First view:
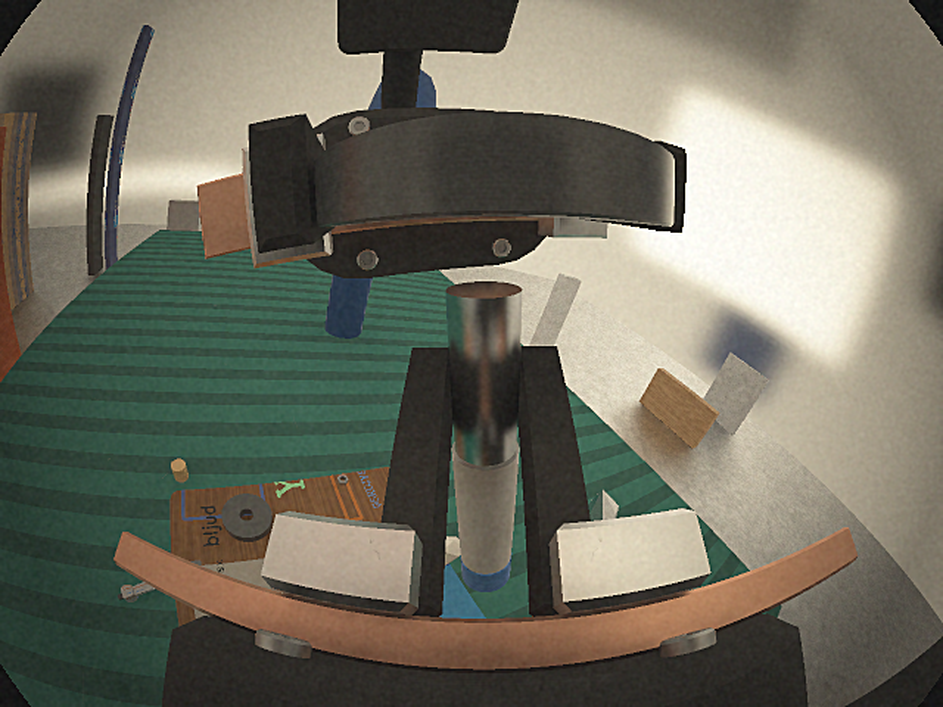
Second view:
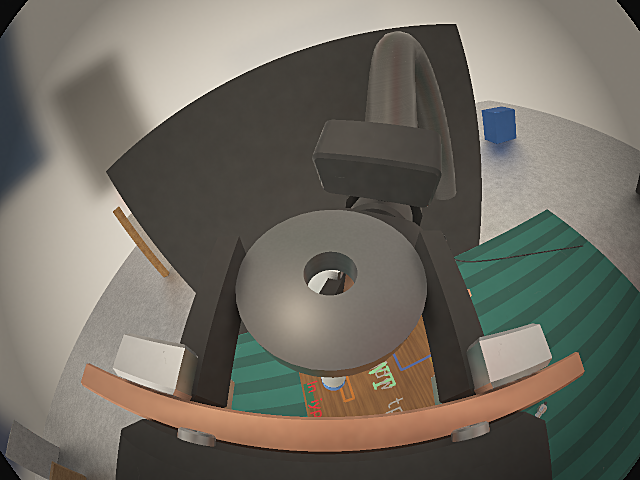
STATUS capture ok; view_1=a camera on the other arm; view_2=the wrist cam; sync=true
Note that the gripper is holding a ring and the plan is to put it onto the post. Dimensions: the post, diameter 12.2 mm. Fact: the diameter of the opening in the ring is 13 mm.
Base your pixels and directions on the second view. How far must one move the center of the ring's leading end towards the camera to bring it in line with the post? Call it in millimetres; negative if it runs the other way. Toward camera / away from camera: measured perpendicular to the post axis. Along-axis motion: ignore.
5.6
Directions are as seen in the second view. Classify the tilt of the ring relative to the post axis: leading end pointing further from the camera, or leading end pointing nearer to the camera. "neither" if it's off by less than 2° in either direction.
neither
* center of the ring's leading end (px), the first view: [495, 216]
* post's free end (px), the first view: [483, 288]
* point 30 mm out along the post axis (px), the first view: [480, 101]
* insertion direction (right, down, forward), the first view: [0.02, 0.91, 0.41]
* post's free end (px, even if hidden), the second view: [331, 326]
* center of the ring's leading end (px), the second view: [331, 289]
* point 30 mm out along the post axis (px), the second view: [329, 261]
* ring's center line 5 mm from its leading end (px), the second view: [330, 278]
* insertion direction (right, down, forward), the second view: [0.05, 0.69, 0.72]
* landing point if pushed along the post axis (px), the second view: [331, 310]
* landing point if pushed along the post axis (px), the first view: [496, 296]
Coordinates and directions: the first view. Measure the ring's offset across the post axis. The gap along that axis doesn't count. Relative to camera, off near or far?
Near
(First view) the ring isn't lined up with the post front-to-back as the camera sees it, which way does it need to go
back, away from the camera
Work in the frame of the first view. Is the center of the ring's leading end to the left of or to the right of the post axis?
right
